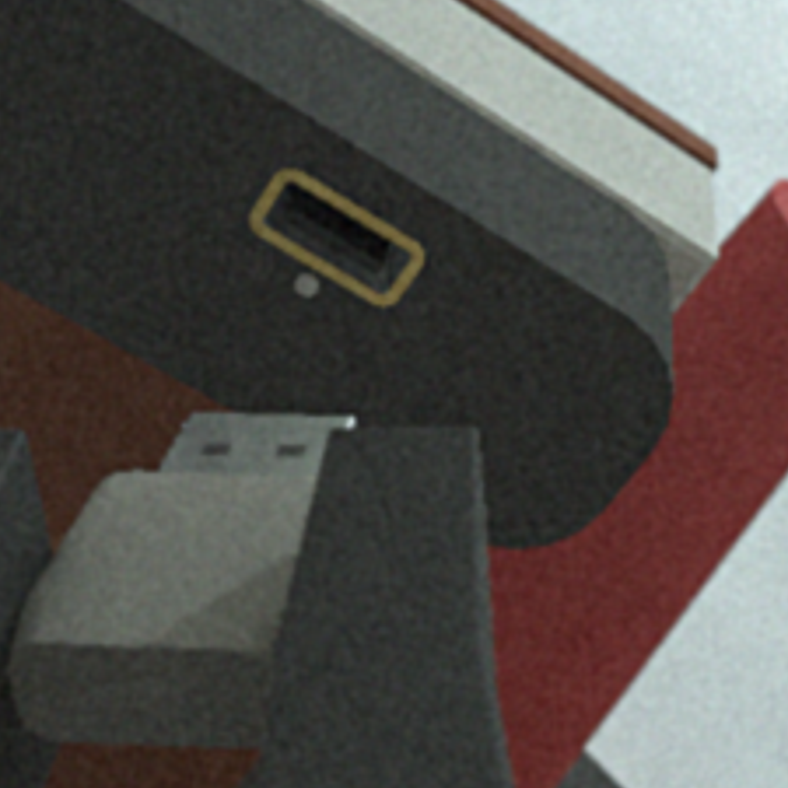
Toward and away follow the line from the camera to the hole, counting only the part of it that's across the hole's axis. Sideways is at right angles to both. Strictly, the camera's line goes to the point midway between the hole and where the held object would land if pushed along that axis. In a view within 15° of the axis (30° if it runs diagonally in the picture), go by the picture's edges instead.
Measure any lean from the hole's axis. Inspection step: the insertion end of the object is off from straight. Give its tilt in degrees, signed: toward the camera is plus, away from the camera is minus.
-1.5°

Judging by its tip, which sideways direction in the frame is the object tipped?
Right

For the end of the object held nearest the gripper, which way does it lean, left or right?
left

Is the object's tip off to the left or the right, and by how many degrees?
The right, 5.1°

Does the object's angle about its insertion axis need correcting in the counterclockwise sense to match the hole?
No.

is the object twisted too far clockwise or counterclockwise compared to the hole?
counterclockwise

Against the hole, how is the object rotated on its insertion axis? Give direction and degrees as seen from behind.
Anticlockwise 35.6°
